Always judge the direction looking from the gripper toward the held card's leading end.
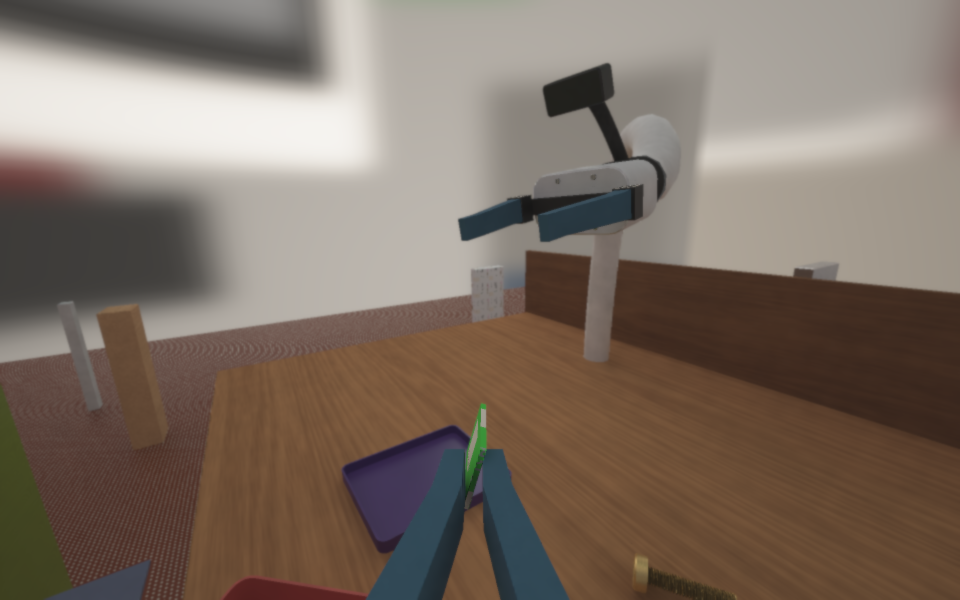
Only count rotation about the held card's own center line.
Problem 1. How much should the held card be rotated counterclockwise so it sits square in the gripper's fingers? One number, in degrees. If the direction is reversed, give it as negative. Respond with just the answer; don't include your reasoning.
16
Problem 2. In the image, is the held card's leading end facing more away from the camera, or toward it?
away
